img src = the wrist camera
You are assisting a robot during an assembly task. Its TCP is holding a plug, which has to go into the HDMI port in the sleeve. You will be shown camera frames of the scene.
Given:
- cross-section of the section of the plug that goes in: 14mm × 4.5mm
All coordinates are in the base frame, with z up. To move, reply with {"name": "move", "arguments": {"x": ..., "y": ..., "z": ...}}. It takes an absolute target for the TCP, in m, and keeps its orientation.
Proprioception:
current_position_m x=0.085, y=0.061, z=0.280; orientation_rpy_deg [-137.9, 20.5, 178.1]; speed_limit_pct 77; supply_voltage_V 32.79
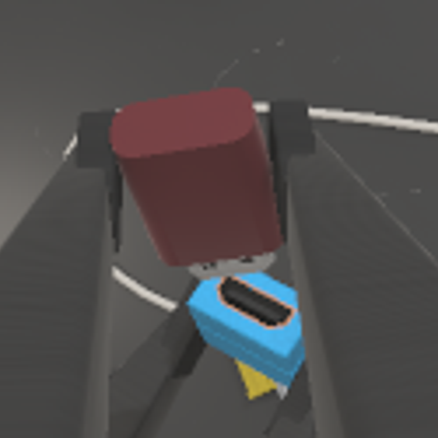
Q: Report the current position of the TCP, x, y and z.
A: x=0.085, y=0.061, z=0.280
